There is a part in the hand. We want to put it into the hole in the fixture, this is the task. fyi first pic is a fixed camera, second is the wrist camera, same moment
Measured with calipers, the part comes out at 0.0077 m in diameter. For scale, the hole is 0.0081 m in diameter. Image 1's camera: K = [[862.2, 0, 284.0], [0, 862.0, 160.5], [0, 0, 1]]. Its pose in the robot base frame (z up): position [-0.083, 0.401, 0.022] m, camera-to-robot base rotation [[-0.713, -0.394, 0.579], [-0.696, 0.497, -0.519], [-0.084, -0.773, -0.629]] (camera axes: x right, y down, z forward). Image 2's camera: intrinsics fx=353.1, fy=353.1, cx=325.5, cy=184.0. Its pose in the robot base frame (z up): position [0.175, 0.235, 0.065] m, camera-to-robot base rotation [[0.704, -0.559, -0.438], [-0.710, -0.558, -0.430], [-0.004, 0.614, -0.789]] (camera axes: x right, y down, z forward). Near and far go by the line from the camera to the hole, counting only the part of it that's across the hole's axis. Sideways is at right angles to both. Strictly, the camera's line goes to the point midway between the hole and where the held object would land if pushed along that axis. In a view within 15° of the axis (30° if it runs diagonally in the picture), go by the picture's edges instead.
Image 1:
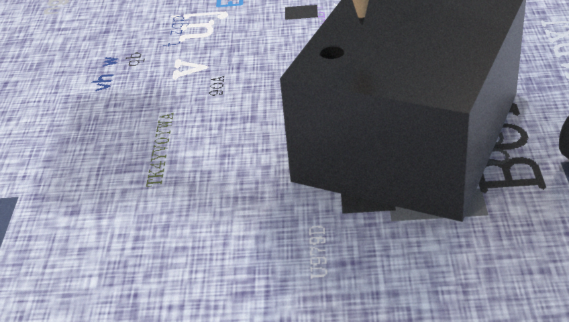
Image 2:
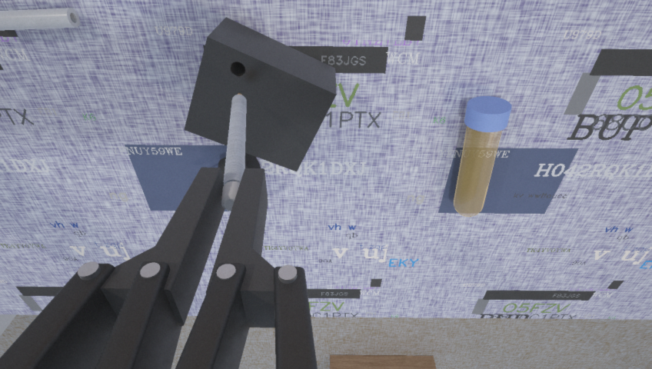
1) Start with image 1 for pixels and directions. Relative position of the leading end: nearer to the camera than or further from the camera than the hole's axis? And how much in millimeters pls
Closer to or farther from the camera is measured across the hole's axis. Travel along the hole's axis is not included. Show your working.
Image 1: leading end at (361, 24), hole at (332, 51)
Image 2: leading end at (239, 93), hole at (237, 69)
Let g be the gap along the axis, d the offset away from image 1's camera, and s the offset to the right in image 1
s ≈ 10.3 mm
In image 1 it looks 8.4 mm out along the axis: 0.85 g + 0.53 d - 0.01 s = 8.4
In image 2 it looks 7.1 mm across the axis (right is positive): 0.84 d + 0.54 s = 7.1
Solving: g = 8.9 mm, d = 1.8 mm
=> Further, 1.8 mm
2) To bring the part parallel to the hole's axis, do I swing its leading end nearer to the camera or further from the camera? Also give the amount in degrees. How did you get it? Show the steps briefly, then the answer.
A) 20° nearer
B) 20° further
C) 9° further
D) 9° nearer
If it were straight, the part would be seen about 60° from end-on
It's seen about 69° from end-on
Its tail end leans 69 - 60 = 9° further from the camera, so its leading end points nearer to the camera
=> C
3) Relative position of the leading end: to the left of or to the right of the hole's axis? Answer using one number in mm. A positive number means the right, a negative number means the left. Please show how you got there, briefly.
Leading end at (361, 24), hole at (332, 51)
Gap along the axis ≈ 8.9 mm
Pushed straight in, it lands at (362, 47)
Its miss has a component of 30.7 px to the right
Scale that way ≈ 2.97 px/mm
Offset = 30.7 / 2.97 = 10.3 mm
=> 10.3
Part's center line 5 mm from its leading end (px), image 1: (361, 9)
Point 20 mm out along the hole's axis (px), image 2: (230, 83)
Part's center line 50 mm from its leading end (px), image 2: (236, 137)
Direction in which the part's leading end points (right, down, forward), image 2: [-0.16, -0.60, 0.78]
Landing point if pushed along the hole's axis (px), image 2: (242, 86)
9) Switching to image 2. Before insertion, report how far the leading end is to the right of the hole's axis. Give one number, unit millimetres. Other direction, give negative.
6.8
